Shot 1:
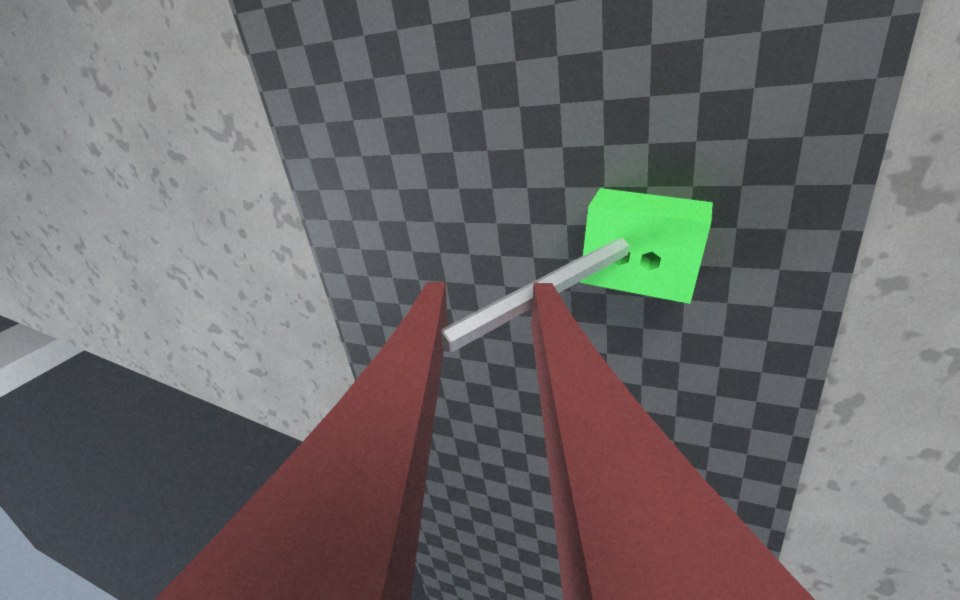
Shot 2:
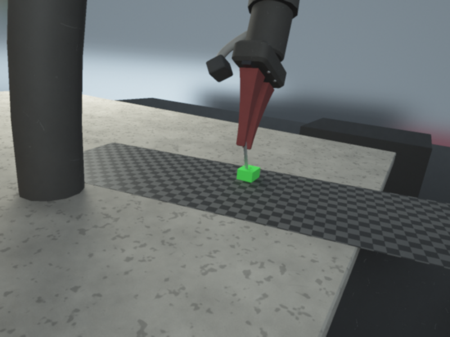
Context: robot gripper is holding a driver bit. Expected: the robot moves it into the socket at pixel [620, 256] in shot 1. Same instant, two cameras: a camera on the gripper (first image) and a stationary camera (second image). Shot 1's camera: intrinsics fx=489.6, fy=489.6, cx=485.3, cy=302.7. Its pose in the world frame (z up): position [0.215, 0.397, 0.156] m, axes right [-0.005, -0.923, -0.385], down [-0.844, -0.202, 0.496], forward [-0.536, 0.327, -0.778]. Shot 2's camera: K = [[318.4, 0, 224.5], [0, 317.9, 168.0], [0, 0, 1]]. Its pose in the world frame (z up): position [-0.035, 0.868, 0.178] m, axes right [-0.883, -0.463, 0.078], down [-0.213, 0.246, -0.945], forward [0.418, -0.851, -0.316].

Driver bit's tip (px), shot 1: (622, 246)
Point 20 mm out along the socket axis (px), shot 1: (607, 286)
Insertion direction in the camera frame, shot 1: [0.38, -0.50, 0.78]
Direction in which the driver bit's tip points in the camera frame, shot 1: [0.76, -0.39, 0.52]
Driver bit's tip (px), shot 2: (246, 168)
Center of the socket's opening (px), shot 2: (248, 169)
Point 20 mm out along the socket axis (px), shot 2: (249, 157)
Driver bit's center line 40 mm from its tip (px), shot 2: (245, 149)
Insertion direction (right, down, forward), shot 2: [-0.08, 0.95, 0.32]
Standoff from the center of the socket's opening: 1 mm
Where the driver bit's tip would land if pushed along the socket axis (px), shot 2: (246, 168)
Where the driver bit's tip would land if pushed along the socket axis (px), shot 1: (622, 244)
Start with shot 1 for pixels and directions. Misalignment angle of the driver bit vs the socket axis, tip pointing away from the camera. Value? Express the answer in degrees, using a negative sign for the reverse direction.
-9
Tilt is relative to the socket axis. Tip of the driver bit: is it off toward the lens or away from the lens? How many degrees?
Toward the lens, 9°
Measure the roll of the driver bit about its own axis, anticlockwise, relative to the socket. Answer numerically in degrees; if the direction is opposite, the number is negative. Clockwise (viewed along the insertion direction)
0
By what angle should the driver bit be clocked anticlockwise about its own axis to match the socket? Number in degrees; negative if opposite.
0
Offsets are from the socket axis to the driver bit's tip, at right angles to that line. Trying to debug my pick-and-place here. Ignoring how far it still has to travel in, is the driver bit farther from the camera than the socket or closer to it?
Closer
